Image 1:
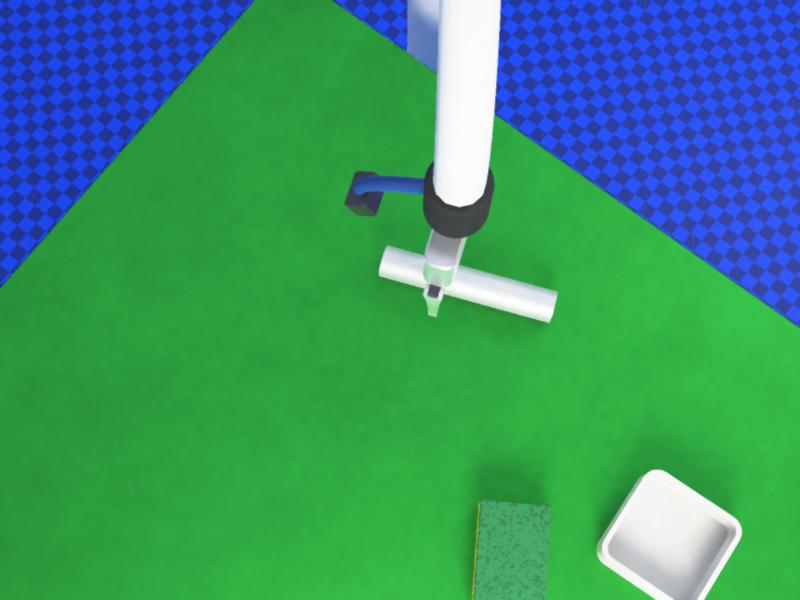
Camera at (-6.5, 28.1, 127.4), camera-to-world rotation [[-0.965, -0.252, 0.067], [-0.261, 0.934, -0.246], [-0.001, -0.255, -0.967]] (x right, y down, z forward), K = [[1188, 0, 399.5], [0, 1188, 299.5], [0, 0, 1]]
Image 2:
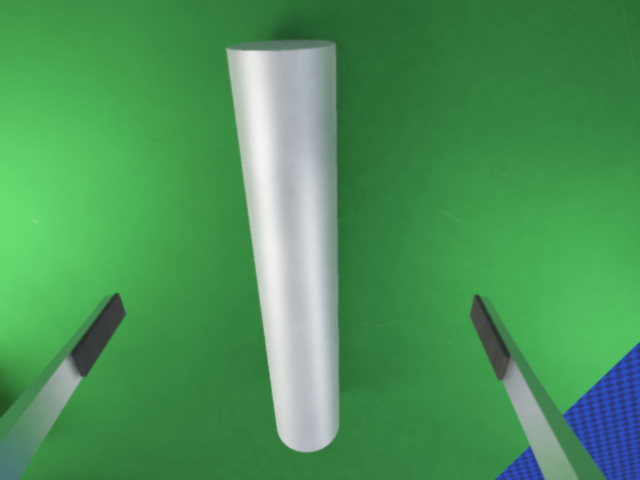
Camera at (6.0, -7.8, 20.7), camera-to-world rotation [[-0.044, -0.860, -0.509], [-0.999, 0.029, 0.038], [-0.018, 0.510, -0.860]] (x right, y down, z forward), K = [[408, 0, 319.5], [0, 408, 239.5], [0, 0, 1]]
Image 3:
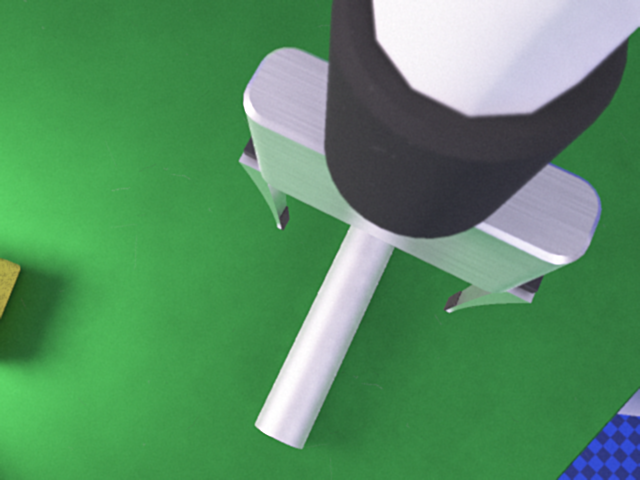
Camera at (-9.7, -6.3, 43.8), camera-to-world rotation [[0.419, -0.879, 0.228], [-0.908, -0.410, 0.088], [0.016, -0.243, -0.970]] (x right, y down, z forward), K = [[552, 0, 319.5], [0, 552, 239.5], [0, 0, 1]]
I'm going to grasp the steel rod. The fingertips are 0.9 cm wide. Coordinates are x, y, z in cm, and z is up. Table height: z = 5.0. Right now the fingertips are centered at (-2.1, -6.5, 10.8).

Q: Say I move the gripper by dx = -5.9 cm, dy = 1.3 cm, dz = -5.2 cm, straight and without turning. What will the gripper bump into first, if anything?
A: Nothing

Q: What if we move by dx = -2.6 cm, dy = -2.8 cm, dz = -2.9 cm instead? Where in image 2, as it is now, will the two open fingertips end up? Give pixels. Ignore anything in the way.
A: (241, 305) and (512, 307)

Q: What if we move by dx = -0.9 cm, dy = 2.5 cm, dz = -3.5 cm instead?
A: (107, 264) and (378, 265)

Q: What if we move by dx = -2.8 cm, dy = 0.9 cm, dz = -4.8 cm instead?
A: (167, 284) and (408, 284)
